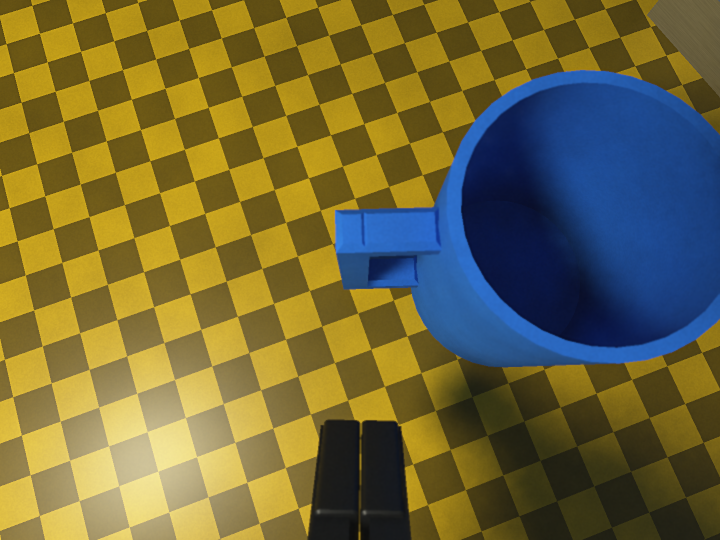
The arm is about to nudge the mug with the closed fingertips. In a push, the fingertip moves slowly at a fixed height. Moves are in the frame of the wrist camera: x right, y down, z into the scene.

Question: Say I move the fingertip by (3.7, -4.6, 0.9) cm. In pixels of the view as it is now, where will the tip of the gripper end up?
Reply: (488, 282)

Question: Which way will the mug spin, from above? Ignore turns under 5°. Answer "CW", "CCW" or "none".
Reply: none

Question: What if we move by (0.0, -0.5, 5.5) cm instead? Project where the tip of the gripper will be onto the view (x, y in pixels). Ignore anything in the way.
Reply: (360, 385)

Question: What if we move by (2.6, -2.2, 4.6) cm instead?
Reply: (431, 344)

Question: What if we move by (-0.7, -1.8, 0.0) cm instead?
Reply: (334, 384)

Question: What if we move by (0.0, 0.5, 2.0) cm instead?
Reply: (360, 441)
